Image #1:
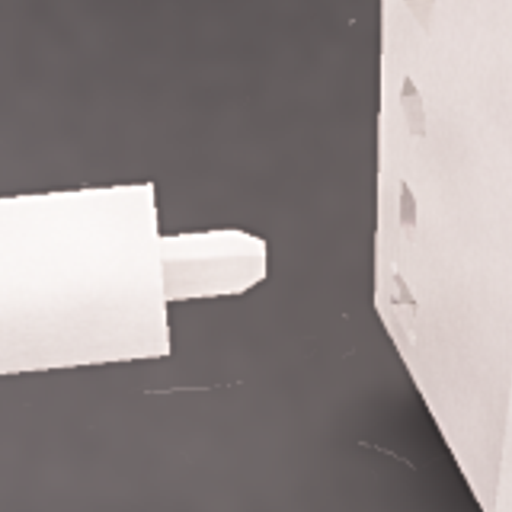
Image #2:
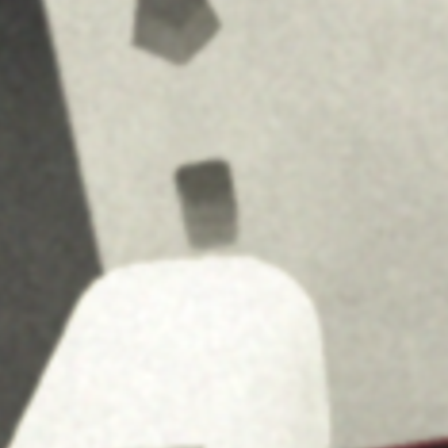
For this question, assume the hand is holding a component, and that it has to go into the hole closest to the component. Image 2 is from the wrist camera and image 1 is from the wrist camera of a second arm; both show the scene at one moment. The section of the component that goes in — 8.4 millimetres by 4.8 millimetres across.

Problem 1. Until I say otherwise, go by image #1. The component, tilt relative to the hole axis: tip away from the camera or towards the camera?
Towards
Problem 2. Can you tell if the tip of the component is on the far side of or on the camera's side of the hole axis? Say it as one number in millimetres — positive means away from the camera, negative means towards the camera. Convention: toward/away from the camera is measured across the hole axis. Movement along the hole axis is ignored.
+1
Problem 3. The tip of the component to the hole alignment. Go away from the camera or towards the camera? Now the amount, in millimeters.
Towards, 1 mm
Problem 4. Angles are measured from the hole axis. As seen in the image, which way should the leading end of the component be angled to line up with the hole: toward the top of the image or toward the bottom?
top
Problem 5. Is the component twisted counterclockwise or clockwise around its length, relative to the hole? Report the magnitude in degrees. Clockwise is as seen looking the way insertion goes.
Clockwise, 2°
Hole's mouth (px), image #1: (407, 213)
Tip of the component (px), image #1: (264, 258)
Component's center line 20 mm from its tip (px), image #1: (117, 274)
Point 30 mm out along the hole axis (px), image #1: (200, 264)
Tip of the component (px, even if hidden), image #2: (223, 309)
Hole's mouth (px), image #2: (208, 205)
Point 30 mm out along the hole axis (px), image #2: (224, 333)
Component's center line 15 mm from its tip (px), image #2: (200, 386)
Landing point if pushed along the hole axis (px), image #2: (212, 221)
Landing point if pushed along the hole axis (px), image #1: (407, 222)
